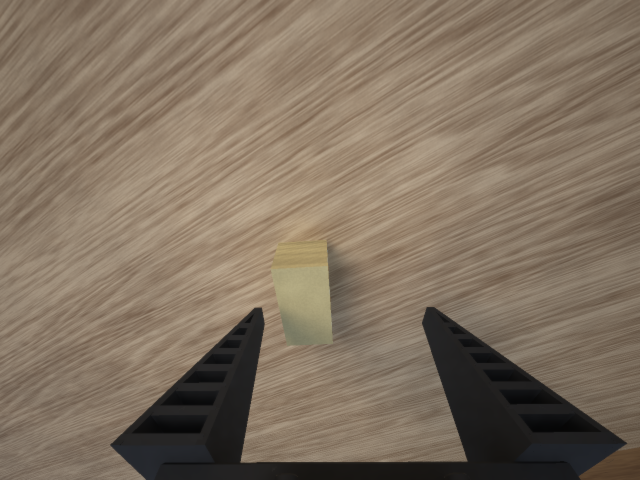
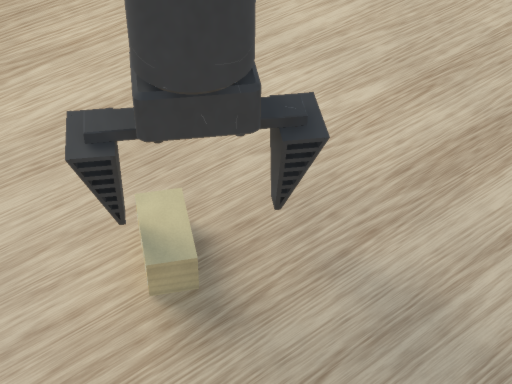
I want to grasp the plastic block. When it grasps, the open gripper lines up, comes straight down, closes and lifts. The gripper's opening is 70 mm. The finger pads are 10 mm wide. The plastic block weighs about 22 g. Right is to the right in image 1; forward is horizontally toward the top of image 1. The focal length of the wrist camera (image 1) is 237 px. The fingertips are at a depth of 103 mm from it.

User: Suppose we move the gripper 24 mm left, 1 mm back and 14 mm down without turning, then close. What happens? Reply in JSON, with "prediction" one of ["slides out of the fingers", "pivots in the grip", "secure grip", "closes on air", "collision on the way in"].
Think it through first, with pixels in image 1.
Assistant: Open fingertips: (221, 295) and (364, 294)
Their height above the table: 12 mm
Way in: clear.
The fingers overlap it by 9 mm from their tips.
Width at the pads: 23 mm
Once gripped, the pads press on it head-on.
Weight: about 22 g
Center of mass: (306, 294), 1 mm horizontally from the middle of where it's gripped
The pads can hold that.
Answer: {"prediction": "secure grip"}
